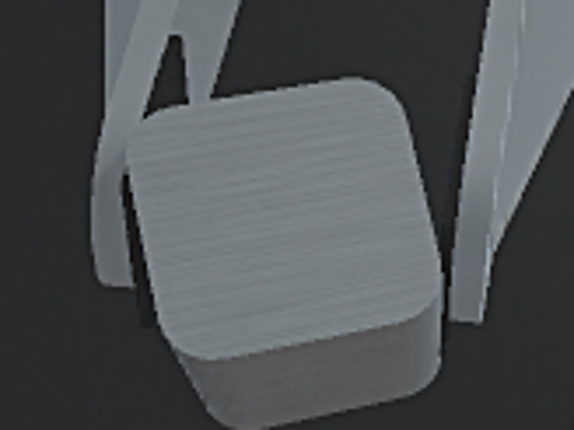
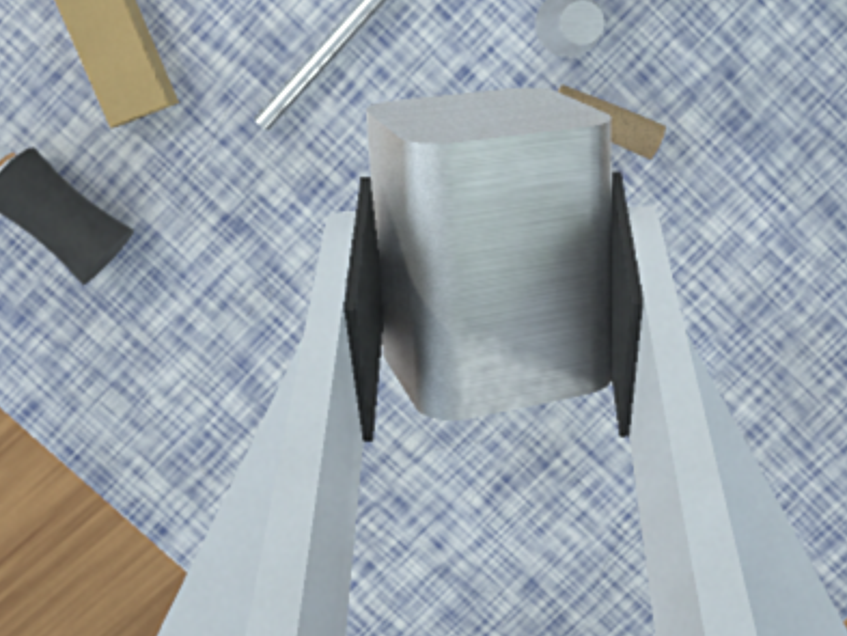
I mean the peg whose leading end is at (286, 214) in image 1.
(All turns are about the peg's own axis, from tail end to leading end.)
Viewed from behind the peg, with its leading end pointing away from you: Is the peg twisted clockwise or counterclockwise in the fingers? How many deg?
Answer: 19° clockwise
